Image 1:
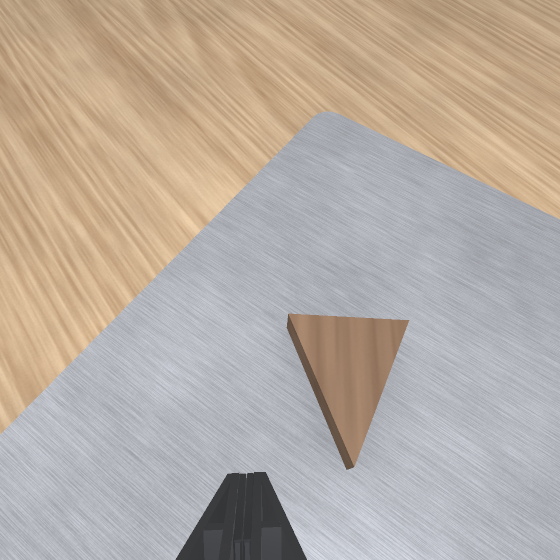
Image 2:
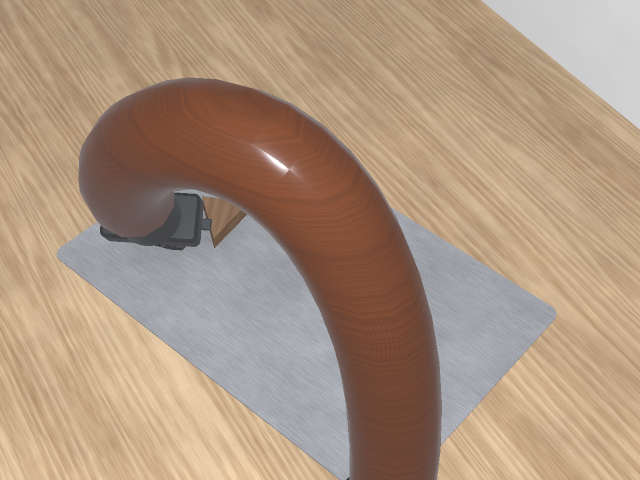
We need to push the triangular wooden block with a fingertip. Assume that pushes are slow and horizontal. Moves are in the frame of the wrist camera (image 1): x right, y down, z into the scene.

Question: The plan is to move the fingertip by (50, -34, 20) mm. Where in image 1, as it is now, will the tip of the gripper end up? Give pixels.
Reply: (387, 371)

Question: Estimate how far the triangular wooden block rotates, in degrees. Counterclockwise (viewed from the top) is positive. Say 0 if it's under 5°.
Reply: 61

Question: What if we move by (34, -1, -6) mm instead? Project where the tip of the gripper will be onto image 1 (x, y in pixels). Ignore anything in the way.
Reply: (358, 497)

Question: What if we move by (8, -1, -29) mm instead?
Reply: (269, 548)

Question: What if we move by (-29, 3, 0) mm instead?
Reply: (155, 500)

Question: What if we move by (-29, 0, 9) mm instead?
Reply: (166, 477)
